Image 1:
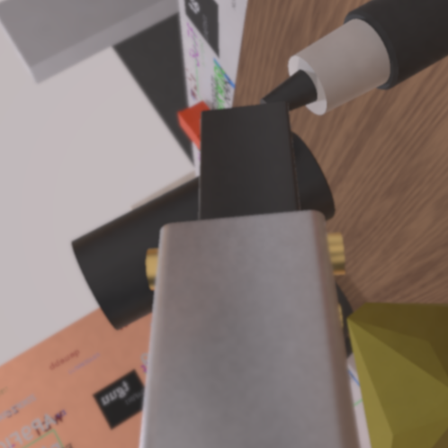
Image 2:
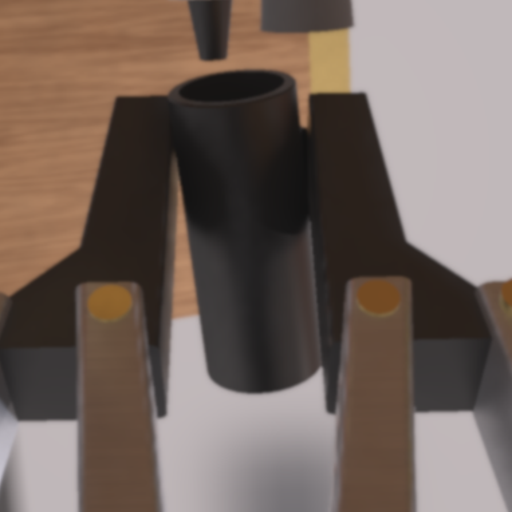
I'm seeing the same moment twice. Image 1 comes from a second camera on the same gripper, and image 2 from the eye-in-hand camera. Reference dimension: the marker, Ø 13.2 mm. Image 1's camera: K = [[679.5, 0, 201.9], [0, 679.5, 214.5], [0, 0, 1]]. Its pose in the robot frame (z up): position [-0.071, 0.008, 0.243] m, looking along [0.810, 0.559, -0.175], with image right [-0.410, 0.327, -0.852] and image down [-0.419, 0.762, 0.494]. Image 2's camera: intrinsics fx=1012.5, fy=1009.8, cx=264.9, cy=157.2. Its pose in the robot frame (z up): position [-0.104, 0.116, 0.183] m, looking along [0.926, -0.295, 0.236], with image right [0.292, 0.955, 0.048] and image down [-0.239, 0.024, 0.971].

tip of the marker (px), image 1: (265, 108)
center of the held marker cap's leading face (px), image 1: (310, 173)
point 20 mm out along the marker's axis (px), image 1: (170, 161)
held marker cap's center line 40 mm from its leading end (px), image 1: (99, 283)
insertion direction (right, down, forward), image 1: [0.85, -0.49, 0.17]
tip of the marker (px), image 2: (213, 59)
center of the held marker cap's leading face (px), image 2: (231, 86)
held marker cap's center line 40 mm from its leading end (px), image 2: (264, 355)
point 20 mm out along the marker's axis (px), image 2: (221, 193)
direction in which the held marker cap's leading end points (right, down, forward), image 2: [-0.11, -0.94, -0.34]
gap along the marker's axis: 1 mm
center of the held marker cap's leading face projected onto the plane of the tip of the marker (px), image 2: (230, 75)
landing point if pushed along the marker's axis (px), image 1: (317, 169)

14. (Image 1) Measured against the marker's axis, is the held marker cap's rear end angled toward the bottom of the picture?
no

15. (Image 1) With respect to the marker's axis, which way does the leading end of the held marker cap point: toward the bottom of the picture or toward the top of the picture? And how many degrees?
down, 3°

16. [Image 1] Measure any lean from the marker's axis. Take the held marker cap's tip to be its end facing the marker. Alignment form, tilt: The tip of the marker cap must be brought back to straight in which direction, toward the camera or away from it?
The tip must be brought back 6° away from the camera.

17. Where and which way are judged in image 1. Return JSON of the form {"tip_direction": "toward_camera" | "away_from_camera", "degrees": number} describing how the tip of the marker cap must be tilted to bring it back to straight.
{"tip_direction": "away_from_camera", "degrees": 6}

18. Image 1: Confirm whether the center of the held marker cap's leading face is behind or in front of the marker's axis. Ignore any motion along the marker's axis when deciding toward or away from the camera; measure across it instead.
in front

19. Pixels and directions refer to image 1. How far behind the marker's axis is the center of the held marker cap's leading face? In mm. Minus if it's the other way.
-8
